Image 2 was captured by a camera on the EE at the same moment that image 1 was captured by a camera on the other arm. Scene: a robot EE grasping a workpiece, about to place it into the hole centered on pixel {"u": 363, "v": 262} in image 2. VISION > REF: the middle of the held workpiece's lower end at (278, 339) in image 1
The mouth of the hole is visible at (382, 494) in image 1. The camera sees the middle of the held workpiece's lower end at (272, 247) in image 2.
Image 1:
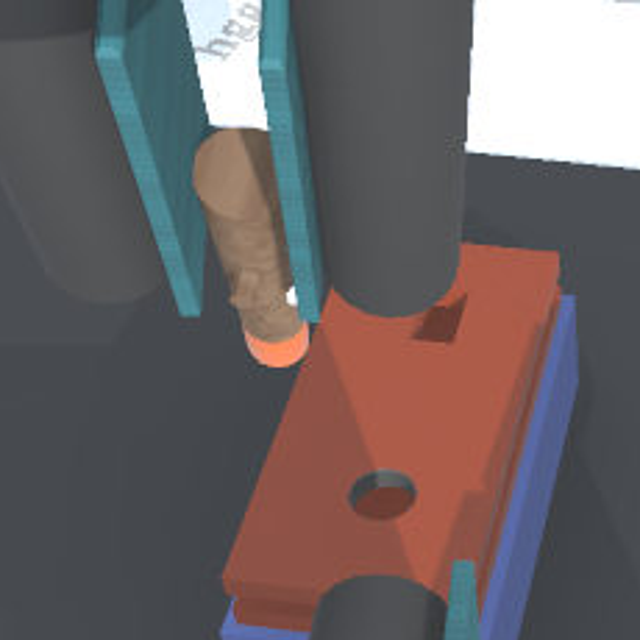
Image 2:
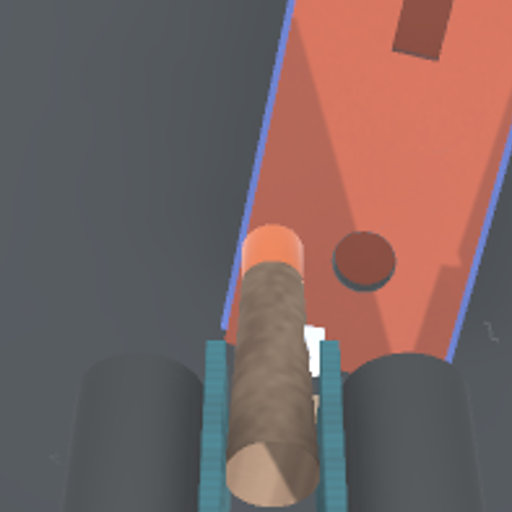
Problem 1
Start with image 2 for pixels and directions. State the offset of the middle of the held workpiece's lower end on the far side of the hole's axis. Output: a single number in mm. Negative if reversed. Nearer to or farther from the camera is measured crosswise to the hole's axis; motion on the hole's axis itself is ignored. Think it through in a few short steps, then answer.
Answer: Image 2: tip at (272, 247), hole at (363, 262)
Image 1: tip at (278, 339), hole at (382, 494)
Let g be the gap along the axis, d the offset away from image 2's camera, and s the offset to the right in image 2
s ≈ -9.9 mm
In image 2 it looks 0.6 mm out along the axis: 0.29 g + 0.95 d + 0.1 s = 0.6
In image 1 it looks 17.1 mm out along the axis: 0.66 g - 0.67 d - 0.34 s = 17.1
Solving: g = 17.2 mm, d = -3.6 mm
Final answer: -3.6
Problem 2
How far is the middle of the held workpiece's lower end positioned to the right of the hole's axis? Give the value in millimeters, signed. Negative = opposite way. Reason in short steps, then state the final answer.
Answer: Tip at (272, 247), hole at (363, 262)
Gap along the axis ≈ 17.1 mm
Pushed straight in, it lands at (290, 205)
Its miss has a component of 86.9 px to the left
Scale that way ≈ 8.76 px/mm
Offset = 86.9 / 8.76 = 9.9 mm
Final answer: -9.9
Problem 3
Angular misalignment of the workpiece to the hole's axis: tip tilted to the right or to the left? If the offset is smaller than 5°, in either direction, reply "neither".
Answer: Left
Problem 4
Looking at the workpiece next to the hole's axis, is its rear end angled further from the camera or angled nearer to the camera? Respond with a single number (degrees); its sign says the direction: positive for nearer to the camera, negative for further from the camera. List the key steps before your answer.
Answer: If it were straight, the workpiece would be seen about 18° from end-on
It's seen about 38° from end-on
Its rear end leans 38 - 18 = 20° further from the camera, so its tip points nearer to the camera
Final answer: -20
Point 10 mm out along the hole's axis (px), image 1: (369, 430)
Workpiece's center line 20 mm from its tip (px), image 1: (259, 243)
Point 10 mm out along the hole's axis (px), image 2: (357, 288)
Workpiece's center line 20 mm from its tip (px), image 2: (272, 381)
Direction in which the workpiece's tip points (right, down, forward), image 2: [0.00, -0.72, 0.70]
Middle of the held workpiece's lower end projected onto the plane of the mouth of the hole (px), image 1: (307, 454)
